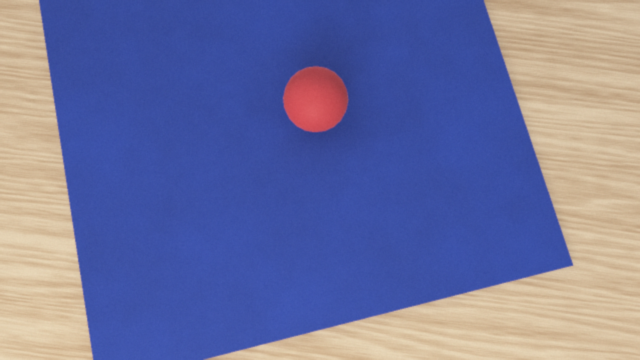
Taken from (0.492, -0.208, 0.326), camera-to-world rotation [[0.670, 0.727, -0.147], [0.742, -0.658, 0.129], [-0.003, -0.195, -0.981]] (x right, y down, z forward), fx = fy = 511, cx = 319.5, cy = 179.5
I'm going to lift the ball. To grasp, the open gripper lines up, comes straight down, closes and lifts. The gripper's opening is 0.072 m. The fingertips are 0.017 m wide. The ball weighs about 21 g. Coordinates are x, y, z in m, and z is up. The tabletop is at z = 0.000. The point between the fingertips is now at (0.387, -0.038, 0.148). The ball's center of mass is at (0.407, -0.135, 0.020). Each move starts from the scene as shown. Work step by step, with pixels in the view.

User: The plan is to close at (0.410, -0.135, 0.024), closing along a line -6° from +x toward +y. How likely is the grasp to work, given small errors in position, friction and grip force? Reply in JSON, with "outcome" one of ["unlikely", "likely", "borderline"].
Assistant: Open fingertips: (285, 57) and (353, 146)
Their height above the table: 0.024 m
Way in: clear.
The fingers overlap it by 0.017 m from their tips.
Width at the pads: 0.039 m
Once gripped, the pads press on it about 10° from head-on.
Weight: about 21 g
Center of mass: (315, 99), 0.001 m horizontally from the middle of where it's gripped
The pads can hold that.
Answer: {"outcome": "likely"}

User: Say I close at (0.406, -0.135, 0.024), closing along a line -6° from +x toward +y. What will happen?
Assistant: Open fingertips: (281, 53) and (349, 143)
Their height above the table: 0.024 m
Way in: clear.
The fingers overlap it by 0.016 m from their tips.
Width at the pads: 0.039 m
Once gripped, the pads press on it about 10° from head-on.
Weight: about 21 g
Center of mass: (315, 99), 0.001 m horizontally from the middle of where it's gripped
The pads can hold that.
Answer: It's held firmly, and lifts cleanly.
